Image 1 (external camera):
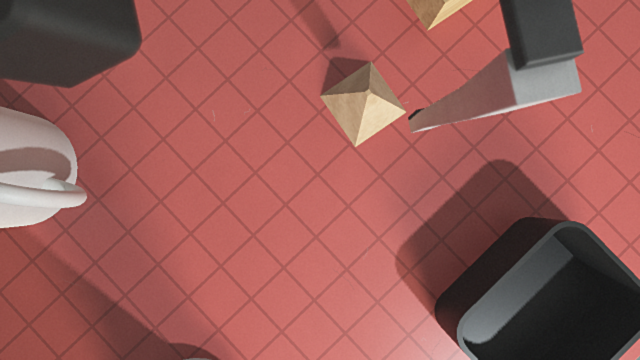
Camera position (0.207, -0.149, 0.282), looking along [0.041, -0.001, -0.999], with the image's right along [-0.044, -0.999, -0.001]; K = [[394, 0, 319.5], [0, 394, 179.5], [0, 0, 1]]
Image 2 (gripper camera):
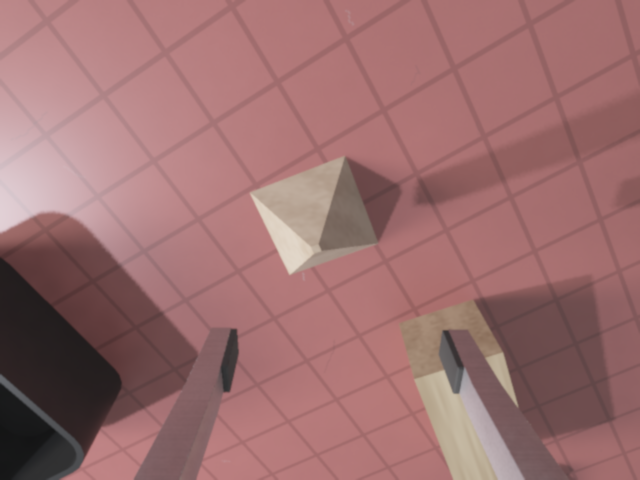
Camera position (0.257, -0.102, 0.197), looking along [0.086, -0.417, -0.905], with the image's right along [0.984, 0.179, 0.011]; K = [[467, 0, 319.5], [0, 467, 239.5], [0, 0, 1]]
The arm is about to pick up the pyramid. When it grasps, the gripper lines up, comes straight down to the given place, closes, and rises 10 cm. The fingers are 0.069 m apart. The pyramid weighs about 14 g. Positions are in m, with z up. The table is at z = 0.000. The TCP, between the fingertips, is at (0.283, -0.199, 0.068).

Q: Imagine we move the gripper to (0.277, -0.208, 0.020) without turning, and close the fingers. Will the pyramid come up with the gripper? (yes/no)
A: no

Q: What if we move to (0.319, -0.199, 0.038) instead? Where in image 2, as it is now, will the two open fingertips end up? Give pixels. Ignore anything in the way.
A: (336, 308) and (506, 309)

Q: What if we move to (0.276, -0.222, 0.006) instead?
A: (236, 297) and (380, 298)

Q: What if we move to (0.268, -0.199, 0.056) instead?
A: (201, 314) and (392, 315)
